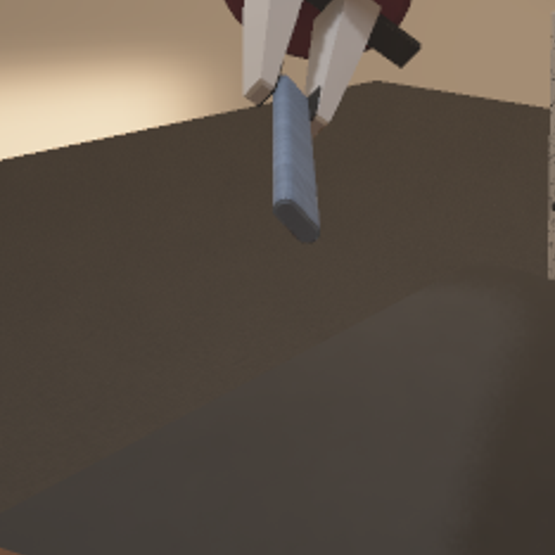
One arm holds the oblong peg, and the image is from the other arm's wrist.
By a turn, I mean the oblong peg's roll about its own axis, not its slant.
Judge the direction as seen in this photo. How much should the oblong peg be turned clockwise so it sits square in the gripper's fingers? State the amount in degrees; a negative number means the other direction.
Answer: -16
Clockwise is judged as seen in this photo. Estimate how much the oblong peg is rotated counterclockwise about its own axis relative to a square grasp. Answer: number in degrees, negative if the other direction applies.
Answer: -16
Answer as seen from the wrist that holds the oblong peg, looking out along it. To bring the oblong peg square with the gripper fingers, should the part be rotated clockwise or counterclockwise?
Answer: clockwise
